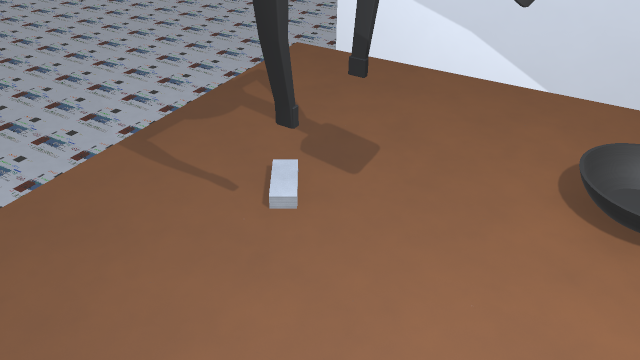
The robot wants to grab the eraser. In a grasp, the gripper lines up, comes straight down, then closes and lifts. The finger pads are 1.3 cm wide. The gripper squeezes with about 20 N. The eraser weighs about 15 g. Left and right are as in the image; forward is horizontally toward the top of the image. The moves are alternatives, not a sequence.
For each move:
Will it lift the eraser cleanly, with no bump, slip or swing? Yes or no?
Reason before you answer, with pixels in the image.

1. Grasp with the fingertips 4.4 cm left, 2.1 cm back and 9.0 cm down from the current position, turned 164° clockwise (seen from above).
Open fingertips: [250, 241] and [292, 172]
Their height above the table: 0.5 cm
Way in: a finger hits the eraser at [286, 161].
Answer: No

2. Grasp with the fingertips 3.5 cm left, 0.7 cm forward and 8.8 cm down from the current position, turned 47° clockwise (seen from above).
Open fingertips: [228, 189] and [339, 177]
Their height above the table: 0.7 cm
Way in: clear.
The fingers overlap it by 0.6 cm from their tips.
Width at the pads: 2.6 cm
Once gripped, the pads press on it head-on.
Weight: about 15 g
Center of mass: [284, 182], 0.2 cm horizontally from the middle of where it's gripped
The pads can hold that.
Answer: Yes

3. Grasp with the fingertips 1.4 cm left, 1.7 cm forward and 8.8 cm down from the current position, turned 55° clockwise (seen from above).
Open fingertips: [253, 178] and [363, 175]
Their height above the table: 0.7 cm
Way in: clear.
The fingers overlap it by 0.6 cm from their tips.
Width at the pads: 2.3 cm
Once gripped, the pads press on it head-on.
Weight: about 15 g
Center of mass: [284, 182], 0.7 cm horizontally from the middle of where it's gripped
The pads can hold that.
Answer: Yes

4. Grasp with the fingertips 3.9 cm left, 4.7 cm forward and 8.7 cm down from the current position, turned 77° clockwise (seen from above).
Open fingertips: [236, 149] and [333, 167]
Their height above the table: 0.9 cm
Way in: clear.
The fingers overlap it by 0.4 cm from their tips.
They meet a corner or a slope.
That's too steep for friction to hold.
Answer: No

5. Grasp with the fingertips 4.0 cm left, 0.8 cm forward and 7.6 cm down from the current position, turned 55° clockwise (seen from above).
Open fingertips: [222, 173] and [335, 170]
Their height above the table: 1.9 cm
Way in: clear.
Between the pads: nothing. They close 0.6 cm short of it.
Answer: No

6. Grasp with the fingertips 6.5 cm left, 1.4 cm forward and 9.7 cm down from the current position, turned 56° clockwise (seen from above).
Open fingertips: [199, 188] and [308, 186]
Their height above the table: -0.2 cm
Way in: a finger hits the table at [315, 189].
Answer: No
